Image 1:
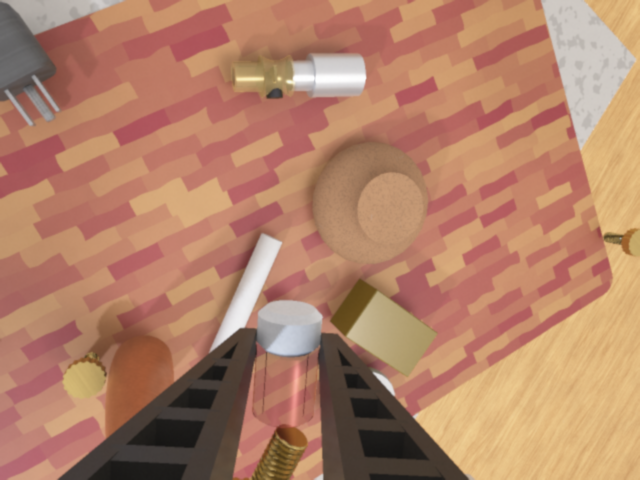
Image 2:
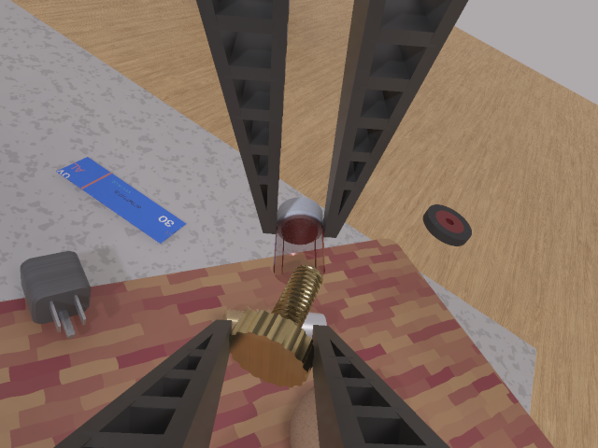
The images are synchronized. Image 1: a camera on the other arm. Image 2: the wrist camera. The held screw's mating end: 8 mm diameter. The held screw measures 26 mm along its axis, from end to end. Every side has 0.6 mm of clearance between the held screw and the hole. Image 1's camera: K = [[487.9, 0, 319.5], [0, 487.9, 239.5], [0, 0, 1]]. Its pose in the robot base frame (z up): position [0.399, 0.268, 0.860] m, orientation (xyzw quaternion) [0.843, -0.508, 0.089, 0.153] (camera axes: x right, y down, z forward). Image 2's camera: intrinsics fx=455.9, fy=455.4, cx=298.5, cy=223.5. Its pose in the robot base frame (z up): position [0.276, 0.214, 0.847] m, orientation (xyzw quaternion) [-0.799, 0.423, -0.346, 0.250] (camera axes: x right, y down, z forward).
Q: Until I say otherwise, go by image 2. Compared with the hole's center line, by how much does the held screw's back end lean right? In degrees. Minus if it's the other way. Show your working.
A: Tip at (309, 275)
20 mm back along its center line: (277, 338)
If it were straight, that would be at (309, 344)
The difference has a component of 32.7 px left
At about 4.49 px/mm, that's 32.7 / 4.49 = 7.3 mm
Its back end leans asin(7.3 / 20) = 21° that way, so its tip points right
So: -21

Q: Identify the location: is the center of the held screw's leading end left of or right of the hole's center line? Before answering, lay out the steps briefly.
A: Tip at (309, 275), hole at (299, 271)
Gap along the axis ≈ 3.7 mm
Pushed straight in, it lands at (309, 264)
Its miss has a component of 10.0 px right
Scale that way ≈ 3.82 px/mm
Offset = 10.0 / 3.82 = 2.6 mm
So: Right

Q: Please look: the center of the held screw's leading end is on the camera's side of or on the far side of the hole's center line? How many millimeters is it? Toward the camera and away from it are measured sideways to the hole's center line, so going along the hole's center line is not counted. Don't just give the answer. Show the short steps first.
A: Image 2: tip at (309, 275), hole at (299, 271)
Image 1: tip at (292, 435), hole at (283, 412)
Let g be the gap along the axis, d the offset away from image 2's camera, and s the offset to the right in image 2
s ≈ 2.6 mm
In image 2 it looks 1.0 mm out along the axis: 0.75 g + 0.66 d - 0.01 s = 1.0
In image 1 it looks 4.6 mm out along the axis: 0.88 g - 0.48 d + 0.04 s = 4.6
Solving: g = 3.7 mm, d = -2.6 mm
So: Camera's side, 2.6 mm

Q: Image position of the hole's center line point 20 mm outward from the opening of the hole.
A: (298, 336)

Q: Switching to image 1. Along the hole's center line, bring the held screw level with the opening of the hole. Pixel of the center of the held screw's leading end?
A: (293, 419)

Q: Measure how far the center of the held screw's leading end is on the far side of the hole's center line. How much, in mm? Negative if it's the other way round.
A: -2.9
